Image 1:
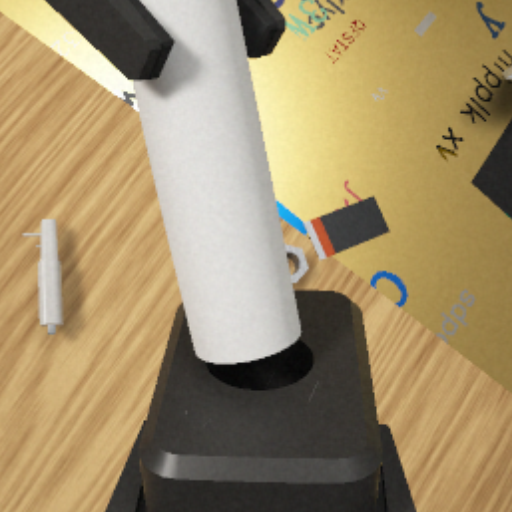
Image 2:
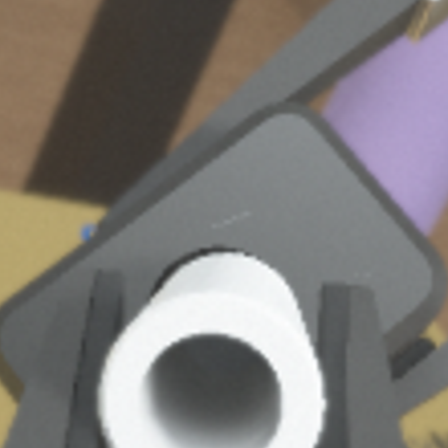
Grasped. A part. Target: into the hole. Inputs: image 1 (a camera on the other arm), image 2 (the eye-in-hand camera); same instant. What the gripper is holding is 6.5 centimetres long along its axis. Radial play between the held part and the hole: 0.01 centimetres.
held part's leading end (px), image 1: [247, 339]
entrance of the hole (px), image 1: [259, 358]
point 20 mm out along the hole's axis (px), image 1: [258, 250]
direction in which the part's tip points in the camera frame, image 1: [0.19, 0.94, 0.29]
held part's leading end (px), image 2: [226, 326]
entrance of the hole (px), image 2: [218, 317]
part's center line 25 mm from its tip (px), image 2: [221, 348]
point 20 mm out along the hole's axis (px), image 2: [214, 288]
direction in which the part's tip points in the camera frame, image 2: [0.01, 0.12, 0.99]
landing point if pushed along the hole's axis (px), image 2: [226, 330]
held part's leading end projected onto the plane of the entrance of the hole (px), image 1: [248, 357]

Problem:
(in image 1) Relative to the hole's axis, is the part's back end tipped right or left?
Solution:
left

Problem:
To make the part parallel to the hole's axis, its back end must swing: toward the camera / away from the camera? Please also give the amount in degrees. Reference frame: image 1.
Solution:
10 degrees toward

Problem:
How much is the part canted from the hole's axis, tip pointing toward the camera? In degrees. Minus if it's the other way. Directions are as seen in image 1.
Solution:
10

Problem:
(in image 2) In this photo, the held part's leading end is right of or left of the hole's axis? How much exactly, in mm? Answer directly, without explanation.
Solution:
1 mm right
